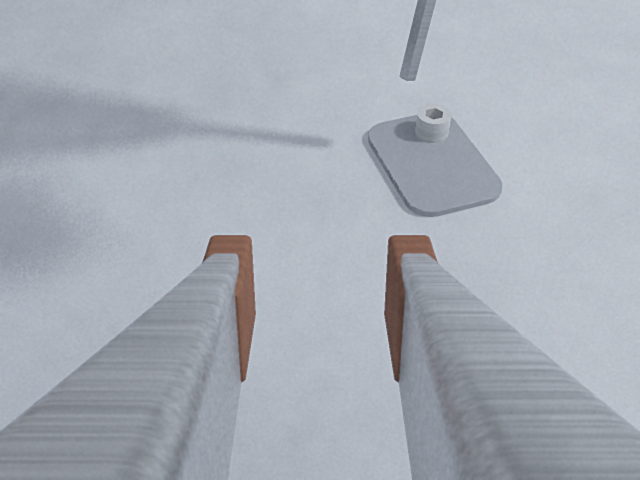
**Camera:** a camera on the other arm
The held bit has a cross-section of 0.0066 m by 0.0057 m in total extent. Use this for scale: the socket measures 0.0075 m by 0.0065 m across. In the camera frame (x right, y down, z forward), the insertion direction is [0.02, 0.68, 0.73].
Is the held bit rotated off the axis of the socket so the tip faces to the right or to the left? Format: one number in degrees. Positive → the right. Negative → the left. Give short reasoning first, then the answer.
Tip at (407, 77)
20 mm back along its center line: (421, 23)
If it were straight, that would be at (412, 24)
The difference has a component of 8.5 px to the right
At about 3.08 px/mm, that's 8.5 / 3.08 = 2.8 mm
Its back end leans asin(2.8 / 20) = 8° that way, so its tip points to the left
=> -8
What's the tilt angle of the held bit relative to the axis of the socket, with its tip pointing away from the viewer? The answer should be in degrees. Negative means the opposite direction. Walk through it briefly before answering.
If it were straight, the held bit would be seen about 57° from end-on
It's seen about 60° from end-on
Its back end leans 60 - 57 = 3° away from the viewer, so its tip points toward the viewer
=> -3
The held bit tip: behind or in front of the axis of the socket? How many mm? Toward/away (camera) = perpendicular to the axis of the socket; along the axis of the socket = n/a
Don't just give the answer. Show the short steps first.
Tip at (407, 77), socket at (434, 113)
Gap along the axis ≈ 19.9 mm
Pushed straight in, it lands at (403, 123)
Its miss has a component of 12.5 px toward the viewer
Scale that way ≈ 1.61 px/mm
Offset = 12.5 / 1.61 = 7.8 mm
=> In front, 7.8 mm
